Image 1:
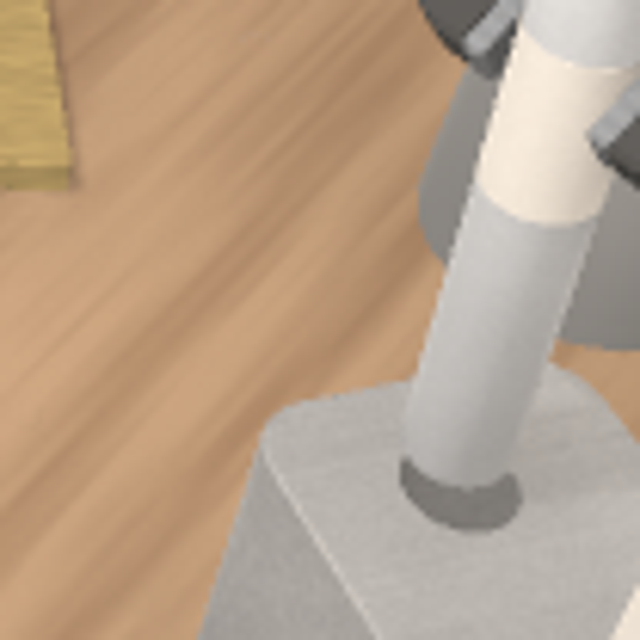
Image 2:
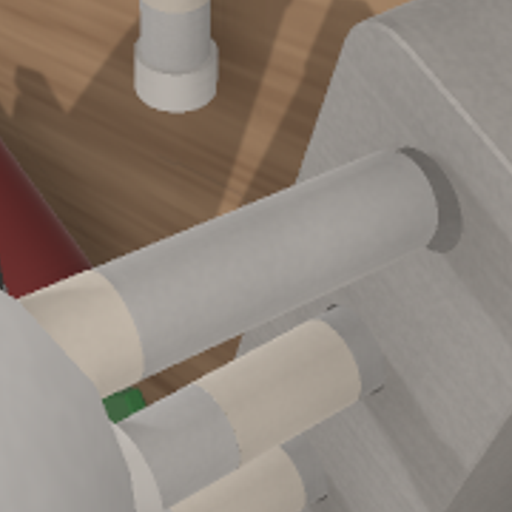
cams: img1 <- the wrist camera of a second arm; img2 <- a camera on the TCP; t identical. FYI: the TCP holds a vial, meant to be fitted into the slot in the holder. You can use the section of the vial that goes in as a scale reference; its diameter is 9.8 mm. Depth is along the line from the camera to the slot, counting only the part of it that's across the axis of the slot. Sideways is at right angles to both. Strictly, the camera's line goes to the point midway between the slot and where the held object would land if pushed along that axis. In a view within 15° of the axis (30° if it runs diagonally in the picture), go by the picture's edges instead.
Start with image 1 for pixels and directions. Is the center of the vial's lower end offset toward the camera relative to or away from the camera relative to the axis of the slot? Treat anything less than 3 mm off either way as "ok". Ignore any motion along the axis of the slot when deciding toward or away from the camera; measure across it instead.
ok

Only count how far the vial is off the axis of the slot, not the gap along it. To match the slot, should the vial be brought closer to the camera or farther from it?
Closer

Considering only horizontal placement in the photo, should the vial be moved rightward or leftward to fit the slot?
It should be moved rightward.

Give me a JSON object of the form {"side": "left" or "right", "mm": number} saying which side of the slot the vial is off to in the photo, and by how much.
{"side": "left", "mm": 1.5}

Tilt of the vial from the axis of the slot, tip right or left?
right

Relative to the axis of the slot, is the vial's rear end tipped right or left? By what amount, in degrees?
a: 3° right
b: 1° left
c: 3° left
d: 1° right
c
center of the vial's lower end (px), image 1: x=455, y=450
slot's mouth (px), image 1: x=460, y=485
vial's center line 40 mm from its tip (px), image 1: x=569, y=93
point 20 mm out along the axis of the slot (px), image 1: x=525, y=324
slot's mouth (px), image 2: x=423, y=200
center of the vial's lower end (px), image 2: x=406, y=197
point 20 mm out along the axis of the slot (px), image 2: x=248, y=288
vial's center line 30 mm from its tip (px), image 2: x=120, y=323
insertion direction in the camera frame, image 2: [0.77, -0.41, 0.49]
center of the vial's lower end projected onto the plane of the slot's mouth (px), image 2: x=427, y=186
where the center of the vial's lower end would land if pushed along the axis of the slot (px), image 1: x=447, y=470

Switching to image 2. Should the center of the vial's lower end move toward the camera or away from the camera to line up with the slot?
away
